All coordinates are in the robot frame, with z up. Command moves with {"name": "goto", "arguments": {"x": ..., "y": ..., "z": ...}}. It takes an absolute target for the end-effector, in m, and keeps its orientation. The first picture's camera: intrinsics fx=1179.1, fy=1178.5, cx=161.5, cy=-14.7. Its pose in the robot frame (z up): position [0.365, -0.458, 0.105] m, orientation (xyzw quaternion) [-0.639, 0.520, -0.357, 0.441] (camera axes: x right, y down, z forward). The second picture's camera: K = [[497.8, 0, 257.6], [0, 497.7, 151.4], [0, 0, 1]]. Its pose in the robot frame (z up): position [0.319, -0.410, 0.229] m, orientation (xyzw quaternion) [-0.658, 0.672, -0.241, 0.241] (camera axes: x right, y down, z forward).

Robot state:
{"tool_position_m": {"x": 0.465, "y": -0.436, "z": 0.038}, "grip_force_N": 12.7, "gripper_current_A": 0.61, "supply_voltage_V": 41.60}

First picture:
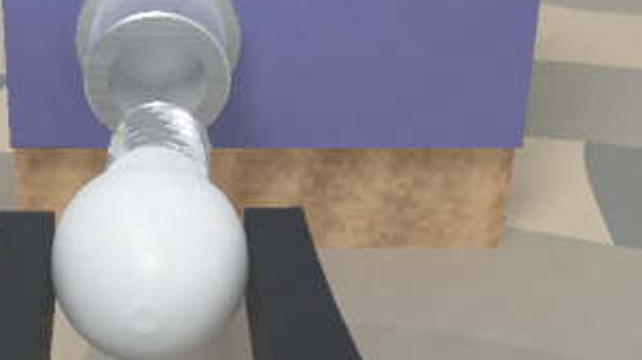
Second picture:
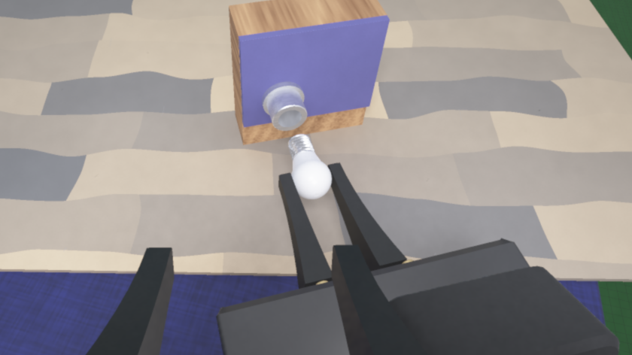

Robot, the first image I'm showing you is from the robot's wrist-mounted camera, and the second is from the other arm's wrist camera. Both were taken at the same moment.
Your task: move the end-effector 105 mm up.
{"name": "goto", "arguments": {"x": 0.465, "y": -0.436, "z": 0.143}}

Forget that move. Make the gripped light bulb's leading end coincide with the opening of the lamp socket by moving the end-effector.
{"name": "goto", "arguments": {"x": 0.480, "y": -0.432, "z": 0.039}}

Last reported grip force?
12.7 N
